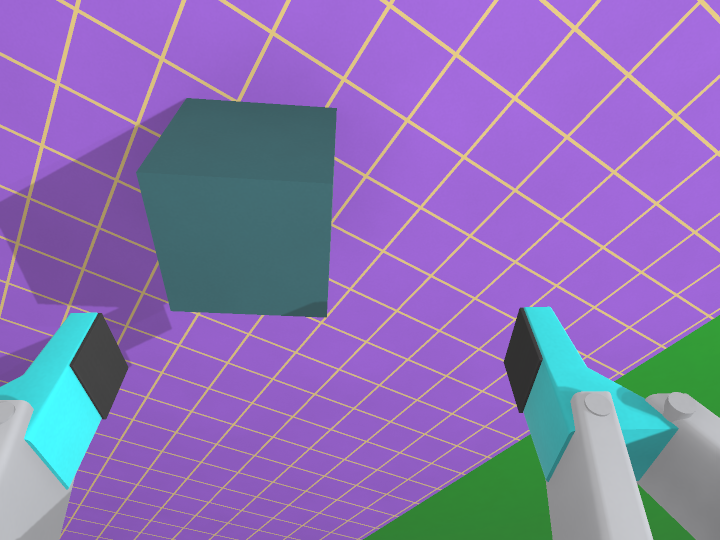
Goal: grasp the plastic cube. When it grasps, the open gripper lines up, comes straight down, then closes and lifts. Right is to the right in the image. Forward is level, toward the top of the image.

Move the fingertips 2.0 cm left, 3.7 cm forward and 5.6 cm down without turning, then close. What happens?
A finger catches its edge, and pushes it aside.
